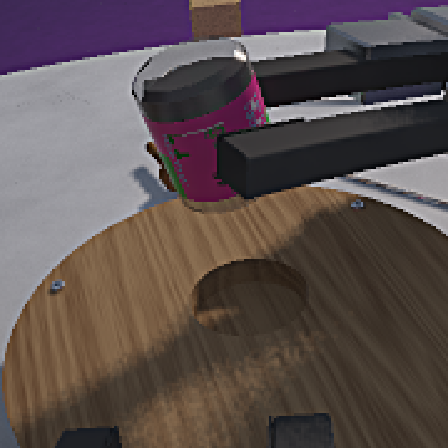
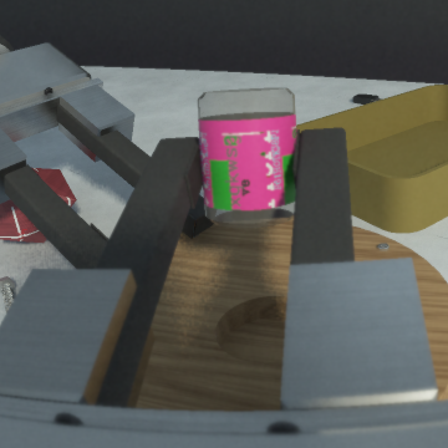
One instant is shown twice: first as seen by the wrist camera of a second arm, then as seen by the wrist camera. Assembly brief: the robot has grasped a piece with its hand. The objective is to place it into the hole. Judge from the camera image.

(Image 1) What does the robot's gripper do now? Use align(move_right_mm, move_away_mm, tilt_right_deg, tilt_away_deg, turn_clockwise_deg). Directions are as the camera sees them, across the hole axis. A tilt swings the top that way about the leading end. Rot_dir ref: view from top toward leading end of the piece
align(1.4, 0.9, 12, 5, 0)
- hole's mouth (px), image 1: (249, 295)
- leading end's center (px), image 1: (231, 182)
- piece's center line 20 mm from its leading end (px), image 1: (208, 122)
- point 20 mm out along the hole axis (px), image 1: (243, 241)
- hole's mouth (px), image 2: (268, 327)
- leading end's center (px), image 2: (253, 217)
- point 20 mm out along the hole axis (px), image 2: (261, 277)
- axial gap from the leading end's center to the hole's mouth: 4.08 cm
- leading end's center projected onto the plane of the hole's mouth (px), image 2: (268, 324)
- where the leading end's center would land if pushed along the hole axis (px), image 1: (244, 297)
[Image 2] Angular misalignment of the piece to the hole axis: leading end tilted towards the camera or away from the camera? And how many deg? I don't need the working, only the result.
12.6° towards
